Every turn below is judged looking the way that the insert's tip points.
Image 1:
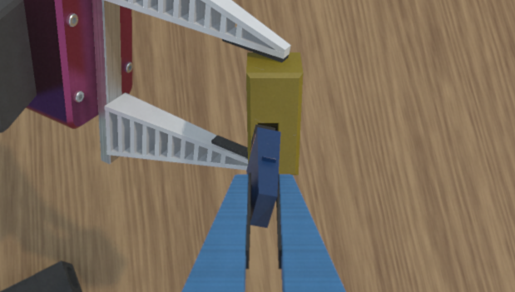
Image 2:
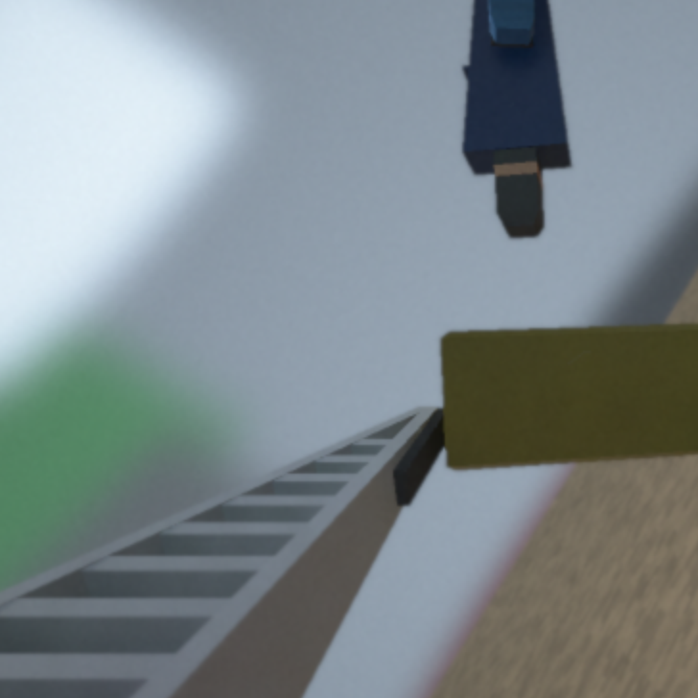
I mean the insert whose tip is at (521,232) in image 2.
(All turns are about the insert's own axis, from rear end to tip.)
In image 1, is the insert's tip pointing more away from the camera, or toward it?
Away
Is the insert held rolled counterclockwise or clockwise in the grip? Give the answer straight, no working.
Clockwise
